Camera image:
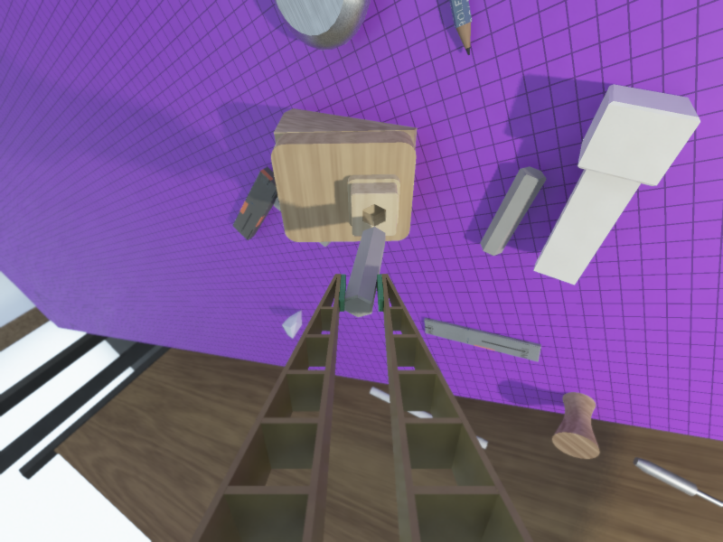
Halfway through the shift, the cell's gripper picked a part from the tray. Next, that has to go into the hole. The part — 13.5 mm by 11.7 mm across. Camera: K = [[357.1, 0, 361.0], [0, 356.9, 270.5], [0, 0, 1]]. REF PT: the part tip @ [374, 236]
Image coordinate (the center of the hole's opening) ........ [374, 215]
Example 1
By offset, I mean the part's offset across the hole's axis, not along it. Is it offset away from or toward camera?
Away

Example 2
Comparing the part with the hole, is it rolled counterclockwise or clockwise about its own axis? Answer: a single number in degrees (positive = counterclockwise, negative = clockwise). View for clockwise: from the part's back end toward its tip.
-1

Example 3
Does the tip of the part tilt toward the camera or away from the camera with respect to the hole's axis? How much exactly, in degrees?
Away, 1 degree

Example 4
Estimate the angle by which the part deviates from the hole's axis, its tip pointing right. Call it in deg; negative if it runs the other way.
9

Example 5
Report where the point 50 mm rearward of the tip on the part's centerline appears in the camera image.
[358, 304]

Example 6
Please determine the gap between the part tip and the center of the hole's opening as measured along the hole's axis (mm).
11.0 mm

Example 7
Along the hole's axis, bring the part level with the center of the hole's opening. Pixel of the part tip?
[373, 224]

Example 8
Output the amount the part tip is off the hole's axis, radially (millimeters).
5.7 mm
